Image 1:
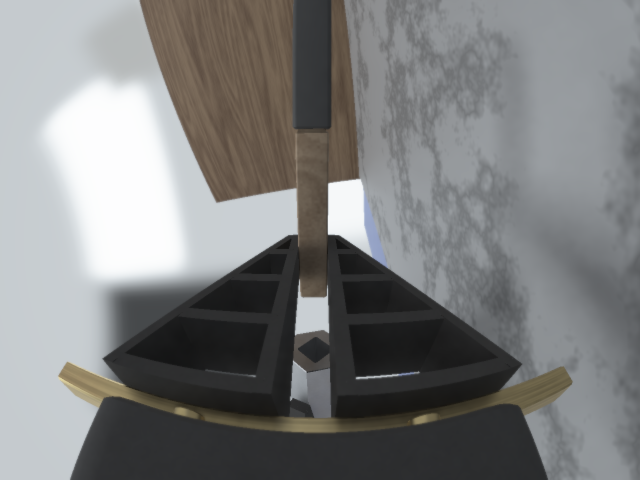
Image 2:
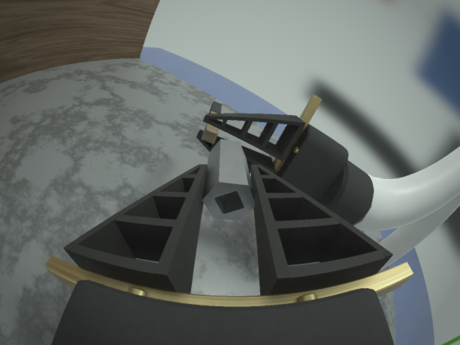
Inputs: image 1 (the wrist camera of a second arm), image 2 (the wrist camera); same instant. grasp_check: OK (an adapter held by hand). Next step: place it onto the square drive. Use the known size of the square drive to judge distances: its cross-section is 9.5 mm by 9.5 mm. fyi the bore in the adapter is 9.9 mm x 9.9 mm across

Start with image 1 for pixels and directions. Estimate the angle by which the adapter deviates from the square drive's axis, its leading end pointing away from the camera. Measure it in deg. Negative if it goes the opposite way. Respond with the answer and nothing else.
0

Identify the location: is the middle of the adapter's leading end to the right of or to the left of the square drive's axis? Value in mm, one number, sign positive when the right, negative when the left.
0

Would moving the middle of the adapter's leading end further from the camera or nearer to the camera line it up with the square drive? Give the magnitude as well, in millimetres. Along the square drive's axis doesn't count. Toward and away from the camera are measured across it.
13 mm further

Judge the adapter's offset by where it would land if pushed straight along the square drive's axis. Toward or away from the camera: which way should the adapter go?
Away from the camera
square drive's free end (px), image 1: (313, 292)
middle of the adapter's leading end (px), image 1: (315, 349)
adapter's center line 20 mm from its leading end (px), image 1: (316, 379)
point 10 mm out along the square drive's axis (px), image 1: (314, 312)
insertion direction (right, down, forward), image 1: [0.00, -0.92, -0.40]
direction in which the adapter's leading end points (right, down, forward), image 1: [0.00, -0.92, -0.40]
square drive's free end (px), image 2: (209, 136)
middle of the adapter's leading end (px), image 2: (227, 154)
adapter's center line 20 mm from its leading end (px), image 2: (228, 171)
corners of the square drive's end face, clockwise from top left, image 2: (206, 129), (217, 133), (212, 143), (202, 139)
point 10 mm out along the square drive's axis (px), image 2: (208, 141)
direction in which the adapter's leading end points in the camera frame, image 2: [-0.03, -0.52, 0.85]
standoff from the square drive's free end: 17 mm
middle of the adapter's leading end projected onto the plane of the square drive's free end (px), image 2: (227, 144)
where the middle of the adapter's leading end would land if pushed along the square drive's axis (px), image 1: (315, 315)
